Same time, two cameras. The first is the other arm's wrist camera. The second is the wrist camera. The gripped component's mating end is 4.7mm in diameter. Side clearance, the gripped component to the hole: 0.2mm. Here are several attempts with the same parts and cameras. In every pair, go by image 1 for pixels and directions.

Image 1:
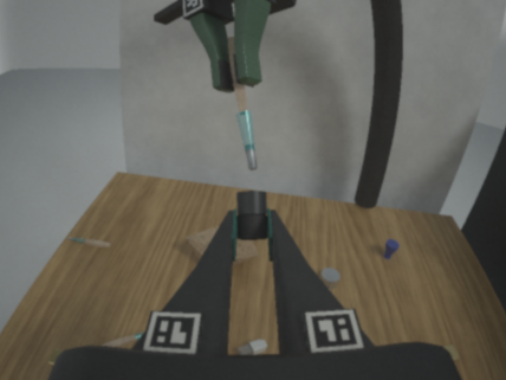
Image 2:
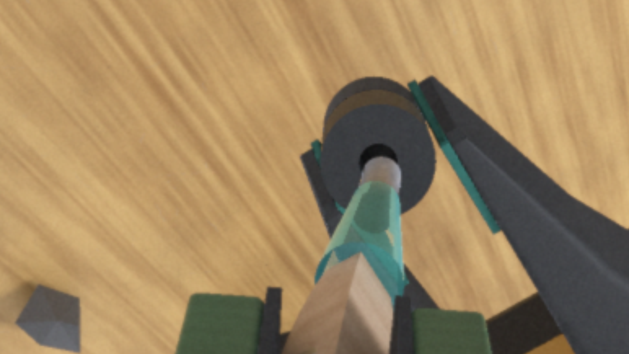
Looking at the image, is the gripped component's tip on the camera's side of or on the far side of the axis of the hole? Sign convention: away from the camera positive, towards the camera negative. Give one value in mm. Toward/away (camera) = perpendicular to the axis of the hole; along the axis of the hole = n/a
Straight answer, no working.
1.3

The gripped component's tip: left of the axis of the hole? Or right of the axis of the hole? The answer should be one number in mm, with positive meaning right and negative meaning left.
1.0
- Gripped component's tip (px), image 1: [253, 169]
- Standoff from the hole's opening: 11.9 mm

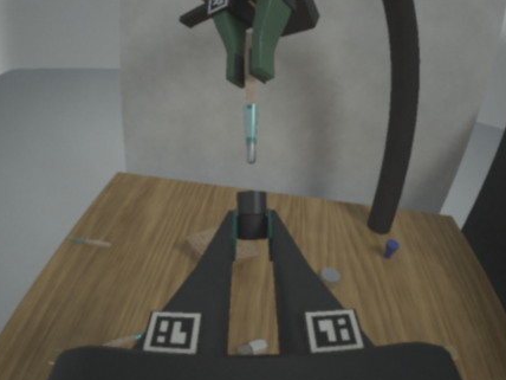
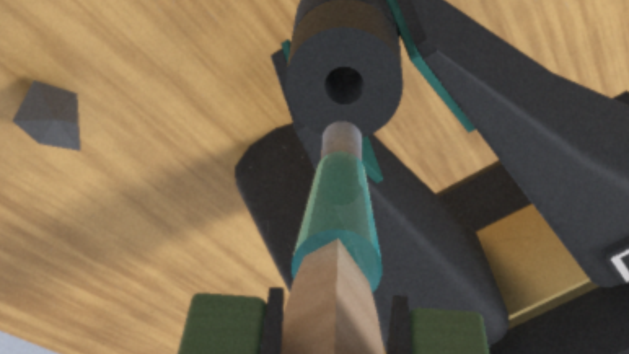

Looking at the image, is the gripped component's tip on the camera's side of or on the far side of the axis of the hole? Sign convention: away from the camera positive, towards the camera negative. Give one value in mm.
-0.1

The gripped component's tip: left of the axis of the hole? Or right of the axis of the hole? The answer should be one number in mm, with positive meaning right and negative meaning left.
-0.1
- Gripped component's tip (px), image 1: [251, 163]
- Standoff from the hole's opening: 15.2 mm

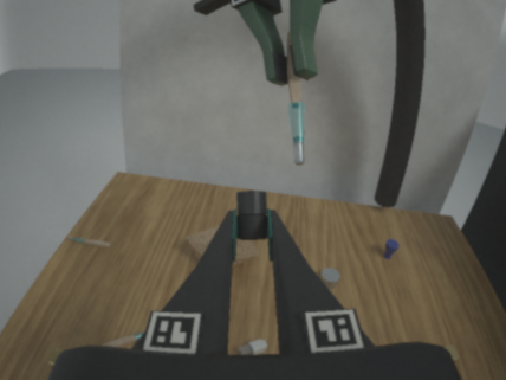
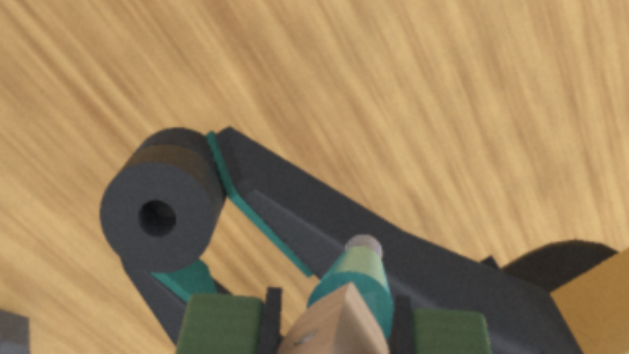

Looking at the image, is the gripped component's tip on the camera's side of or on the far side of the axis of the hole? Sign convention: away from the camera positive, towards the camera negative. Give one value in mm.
-13.9

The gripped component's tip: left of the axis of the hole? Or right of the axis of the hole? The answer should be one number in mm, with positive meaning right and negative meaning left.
23.8
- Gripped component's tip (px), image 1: [299, 164]
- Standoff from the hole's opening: 11.6 mm
